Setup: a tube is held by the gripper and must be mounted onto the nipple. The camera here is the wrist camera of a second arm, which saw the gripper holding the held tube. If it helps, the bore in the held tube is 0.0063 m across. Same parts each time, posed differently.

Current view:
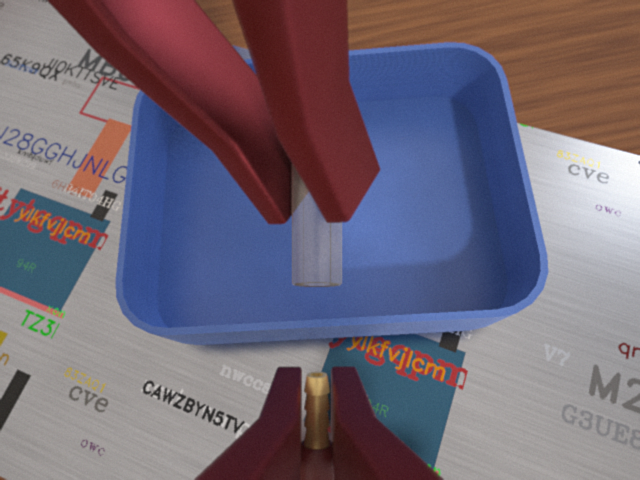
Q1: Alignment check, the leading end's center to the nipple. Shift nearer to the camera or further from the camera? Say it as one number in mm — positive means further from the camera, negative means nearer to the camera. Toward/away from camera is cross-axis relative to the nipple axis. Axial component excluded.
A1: 0.0
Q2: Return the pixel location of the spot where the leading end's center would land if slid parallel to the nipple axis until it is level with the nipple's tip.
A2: [316, 374]

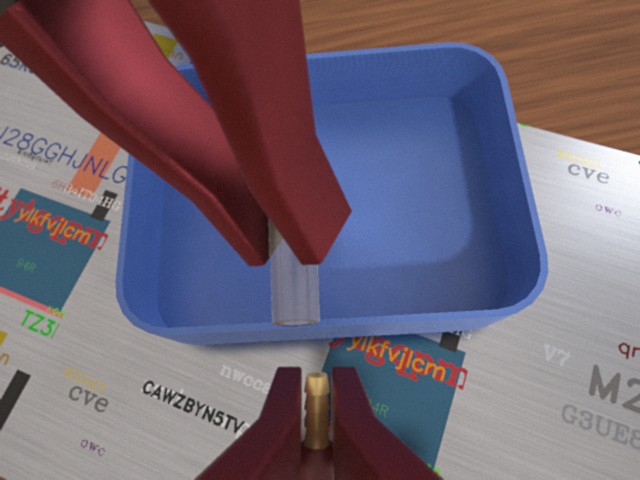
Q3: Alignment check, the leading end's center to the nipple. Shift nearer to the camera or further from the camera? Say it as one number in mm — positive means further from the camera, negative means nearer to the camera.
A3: -4.5
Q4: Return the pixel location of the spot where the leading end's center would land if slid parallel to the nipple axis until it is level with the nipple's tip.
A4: [296, 368]

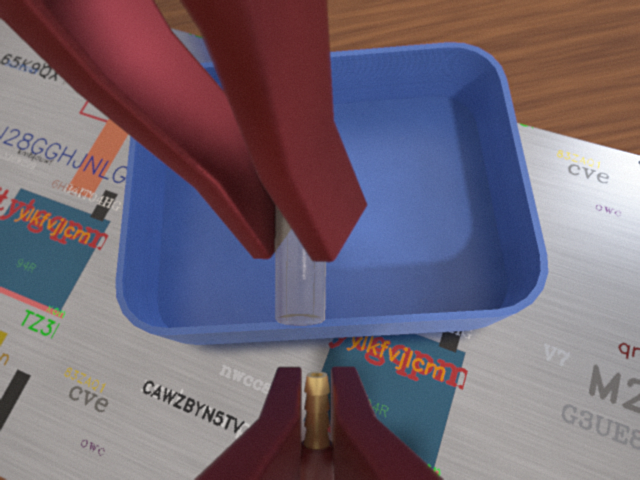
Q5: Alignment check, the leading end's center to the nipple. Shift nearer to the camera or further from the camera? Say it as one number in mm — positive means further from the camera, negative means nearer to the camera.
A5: -0.4
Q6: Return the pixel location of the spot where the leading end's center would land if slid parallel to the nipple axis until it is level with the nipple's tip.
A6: [300, 374]

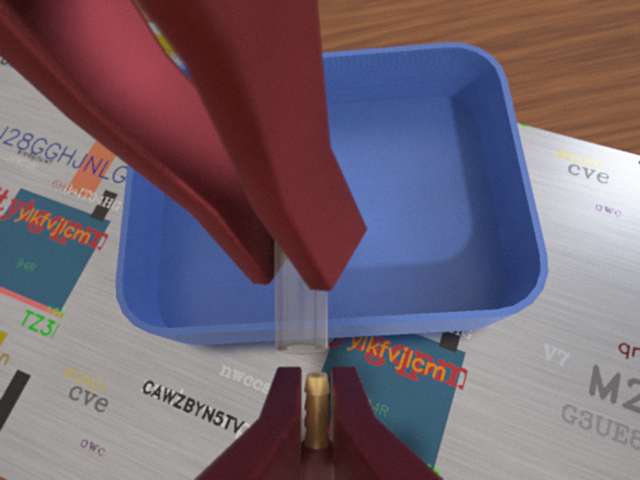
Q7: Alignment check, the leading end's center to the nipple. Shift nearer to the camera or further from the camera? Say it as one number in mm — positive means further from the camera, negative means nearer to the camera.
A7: +3.9
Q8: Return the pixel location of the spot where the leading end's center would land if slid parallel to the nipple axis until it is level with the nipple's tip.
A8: [301, 380]

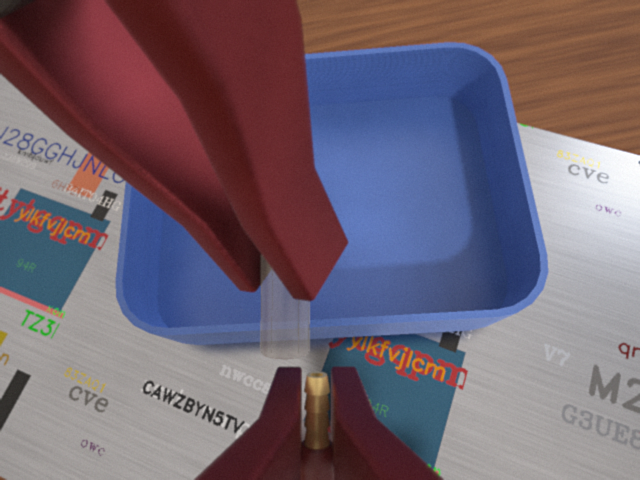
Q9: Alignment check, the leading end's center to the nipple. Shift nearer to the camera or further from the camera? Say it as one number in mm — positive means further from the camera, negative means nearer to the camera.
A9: -2.5
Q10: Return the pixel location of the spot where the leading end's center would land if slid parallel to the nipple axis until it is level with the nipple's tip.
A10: [284, 371]

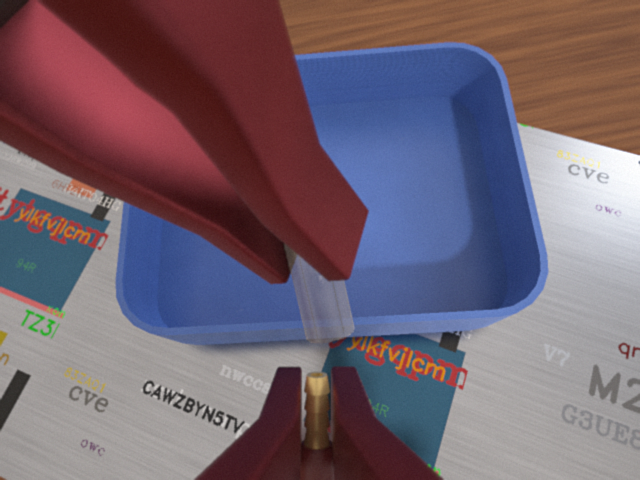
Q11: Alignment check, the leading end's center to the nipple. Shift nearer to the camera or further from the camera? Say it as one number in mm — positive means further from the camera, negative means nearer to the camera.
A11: -1.4
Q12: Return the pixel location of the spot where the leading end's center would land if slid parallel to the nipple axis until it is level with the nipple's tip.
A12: [330, 372]

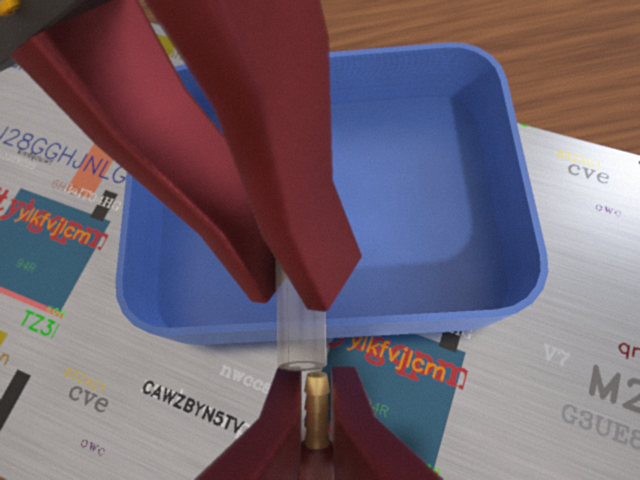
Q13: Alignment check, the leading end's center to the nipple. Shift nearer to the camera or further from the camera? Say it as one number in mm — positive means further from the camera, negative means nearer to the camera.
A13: -1.9
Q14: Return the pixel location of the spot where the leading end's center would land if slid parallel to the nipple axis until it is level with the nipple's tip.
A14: [302, 372]

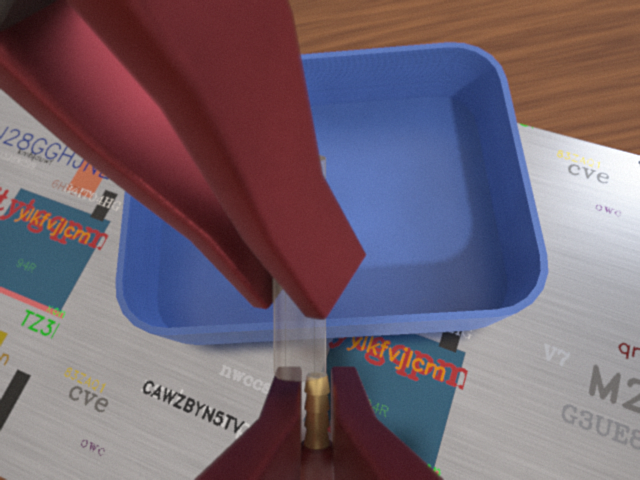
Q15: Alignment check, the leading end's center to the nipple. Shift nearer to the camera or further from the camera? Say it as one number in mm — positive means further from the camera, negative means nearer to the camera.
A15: +4.4
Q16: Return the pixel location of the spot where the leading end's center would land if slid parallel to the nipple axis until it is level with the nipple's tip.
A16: [299, 381]
